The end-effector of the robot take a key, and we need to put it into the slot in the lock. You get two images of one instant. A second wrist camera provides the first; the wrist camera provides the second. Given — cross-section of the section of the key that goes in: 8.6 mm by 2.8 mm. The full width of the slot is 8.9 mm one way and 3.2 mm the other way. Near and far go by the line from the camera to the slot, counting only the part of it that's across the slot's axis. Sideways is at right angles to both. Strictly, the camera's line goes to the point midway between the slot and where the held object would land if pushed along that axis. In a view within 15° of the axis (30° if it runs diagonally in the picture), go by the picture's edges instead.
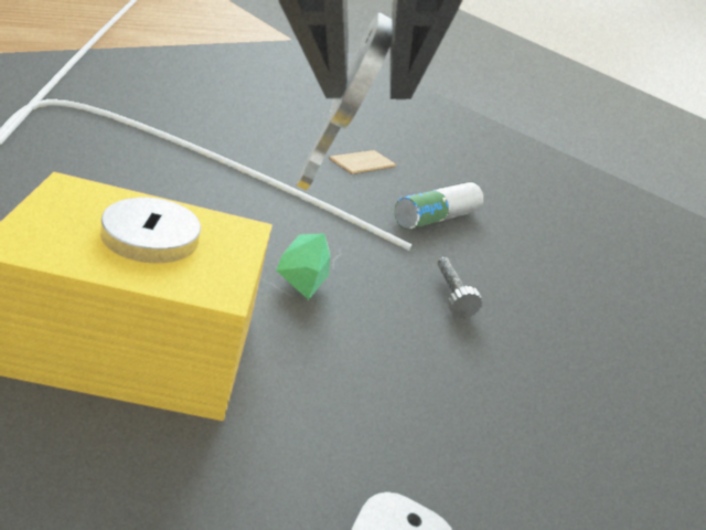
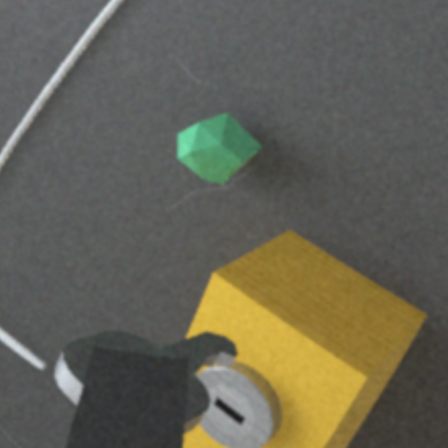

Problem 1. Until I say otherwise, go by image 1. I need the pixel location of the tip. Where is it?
[301, 186]
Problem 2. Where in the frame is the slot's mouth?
[152, 221]
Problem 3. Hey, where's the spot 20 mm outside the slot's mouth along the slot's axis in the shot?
[159, 148]
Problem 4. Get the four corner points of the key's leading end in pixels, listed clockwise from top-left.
[297, 181], [307, 186], [306, 190], [295, 185]
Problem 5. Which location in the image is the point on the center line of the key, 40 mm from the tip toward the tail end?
[380, 32]
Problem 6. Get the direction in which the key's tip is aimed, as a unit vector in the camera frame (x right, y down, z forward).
[-0.46, 0.75, 0.48]
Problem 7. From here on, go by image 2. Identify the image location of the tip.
[227, 344]
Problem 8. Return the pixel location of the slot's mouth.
[229, 411]
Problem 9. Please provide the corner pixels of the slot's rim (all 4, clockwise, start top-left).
[217, 396], [245, 417], [241, 425], [213, 404]
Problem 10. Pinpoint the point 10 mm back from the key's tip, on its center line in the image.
[200, 356]
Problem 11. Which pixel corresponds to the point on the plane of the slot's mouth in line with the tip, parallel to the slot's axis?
[279, 309]
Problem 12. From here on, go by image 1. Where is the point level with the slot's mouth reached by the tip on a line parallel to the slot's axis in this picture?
[285, 252]
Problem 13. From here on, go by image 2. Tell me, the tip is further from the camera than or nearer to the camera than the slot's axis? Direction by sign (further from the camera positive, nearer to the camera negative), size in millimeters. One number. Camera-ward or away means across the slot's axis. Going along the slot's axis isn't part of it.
-32.0
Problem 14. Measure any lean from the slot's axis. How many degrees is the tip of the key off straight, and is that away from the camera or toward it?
12°, away from the camera
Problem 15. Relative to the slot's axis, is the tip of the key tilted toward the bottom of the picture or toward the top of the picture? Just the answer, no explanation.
Down
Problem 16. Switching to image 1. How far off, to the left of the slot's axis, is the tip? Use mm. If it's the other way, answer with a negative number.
-34.1
